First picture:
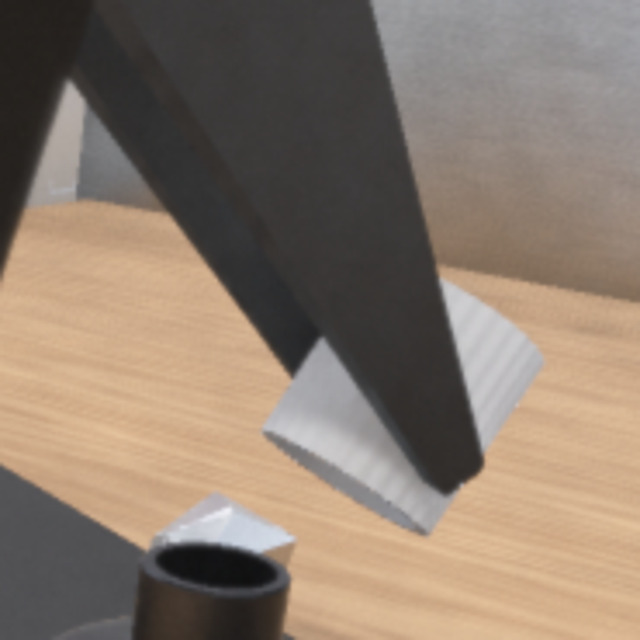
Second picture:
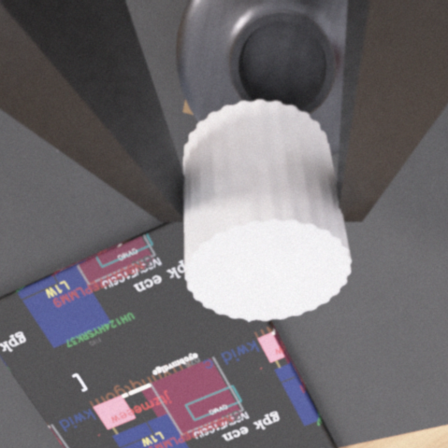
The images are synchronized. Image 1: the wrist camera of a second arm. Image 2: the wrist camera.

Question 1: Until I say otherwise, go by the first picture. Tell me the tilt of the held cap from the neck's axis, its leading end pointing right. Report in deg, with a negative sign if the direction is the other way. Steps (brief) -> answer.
Leading end at (343, 483)
20 mm back along its center line: (431, 351)
If it were straight, that would be at (369, 329)
The difference has a component of 67.3 px right
At about 8.11 px/mm, that's 67.3 / 8.11 = 8.3 mm
Its back end leans asin(8.3 / 20) = 25° that way, so its leading end points left
Answer: -25

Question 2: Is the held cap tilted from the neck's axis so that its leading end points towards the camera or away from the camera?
Towards

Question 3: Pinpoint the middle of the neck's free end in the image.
(216, 566)

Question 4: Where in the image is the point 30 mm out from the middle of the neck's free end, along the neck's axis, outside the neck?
(248, 341)

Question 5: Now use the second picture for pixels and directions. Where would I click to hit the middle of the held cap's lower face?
(257, 158)

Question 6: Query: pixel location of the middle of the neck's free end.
(282, 67)

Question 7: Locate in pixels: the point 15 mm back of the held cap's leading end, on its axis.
(264, 222)

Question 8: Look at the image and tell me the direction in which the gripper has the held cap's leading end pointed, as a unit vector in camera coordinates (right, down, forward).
[-0.12, -0.80, 0.59]

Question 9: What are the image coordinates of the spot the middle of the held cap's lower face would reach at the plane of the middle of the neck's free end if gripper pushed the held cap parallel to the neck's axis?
(260, 144)

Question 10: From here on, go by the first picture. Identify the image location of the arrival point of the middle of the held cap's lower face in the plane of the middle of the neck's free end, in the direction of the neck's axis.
(327, 575)
